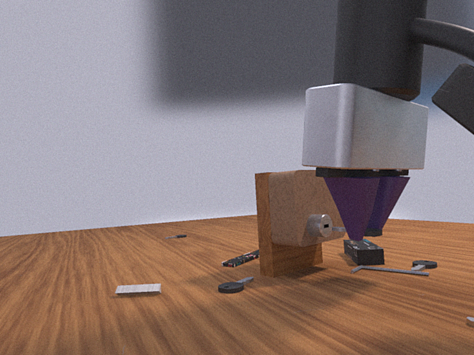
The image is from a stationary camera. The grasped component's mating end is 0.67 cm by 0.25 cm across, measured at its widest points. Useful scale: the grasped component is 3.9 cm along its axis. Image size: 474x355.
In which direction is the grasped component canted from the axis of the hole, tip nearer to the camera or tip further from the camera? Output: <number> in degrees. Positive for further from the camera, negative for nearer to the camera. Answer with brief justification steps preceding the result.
Tip at (332, 228)
30 mm back along its center line: (368, 232)
If it were straight, that would be at (368, 230)
The difference has a component of 0.1 px nearer to the camera
At about 0.69 px/mm, that's 0.1 / 0.69 = 0.1 mm
Its tail end leans asin(0.1 / 30) = 0° that way
So: 0
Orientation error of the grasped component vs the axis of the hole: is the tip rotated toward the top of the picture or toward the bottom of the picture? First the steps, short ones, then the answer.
Tip at (332, 228)
30 mm back along its center line: (368, 232)
If it were straight, that would be at (368, 230)
The difference has a component of 1.7 px toward the bottom of the picture
At about 1.4 px/mm, that's 1.7 / 1.4 = 1.2 mm
Its tail end leans asin(1.2 / 30) = 2° that way, so its tip points toward the top of the picture
So: up
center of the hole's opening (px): (326, 226)
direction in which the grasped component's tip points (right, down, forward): [-0.65, 0.03, 0.76]
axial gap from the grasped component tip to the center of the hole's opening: 6.3 mm
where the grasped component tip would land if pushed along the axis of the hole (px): (325, 228)
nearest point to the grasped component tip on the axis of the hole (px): (333, 226)
